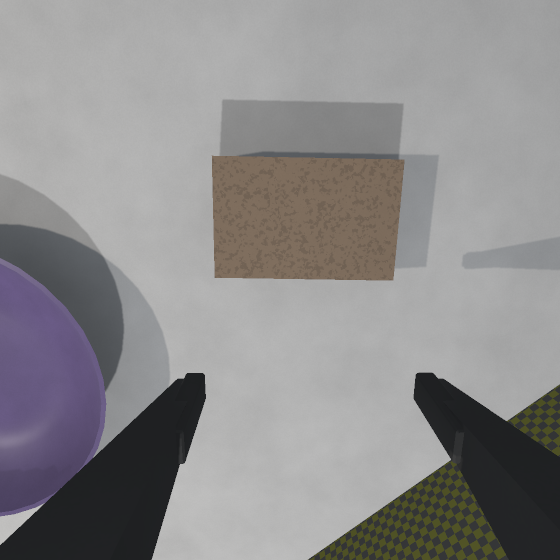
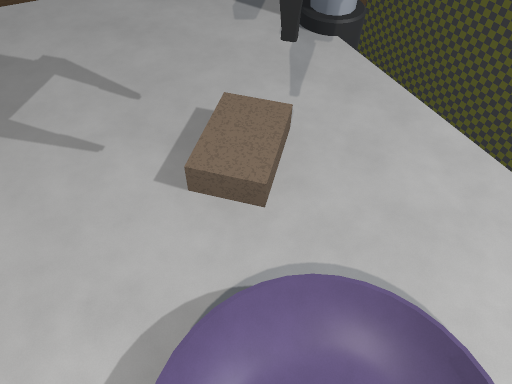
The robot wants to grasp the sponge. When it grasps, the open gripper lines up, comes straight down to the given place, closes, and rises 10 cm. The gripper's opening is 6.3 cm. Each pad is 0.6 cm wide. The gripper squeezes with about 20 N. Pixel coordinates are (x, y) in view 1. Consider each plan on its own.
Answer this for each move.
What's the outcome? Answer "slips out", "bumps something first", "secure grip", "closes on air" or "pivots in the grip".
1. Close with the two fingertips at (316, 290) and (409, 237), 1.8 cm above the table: slips out
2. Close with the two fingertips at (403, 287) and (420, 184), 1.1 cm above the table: closes on air
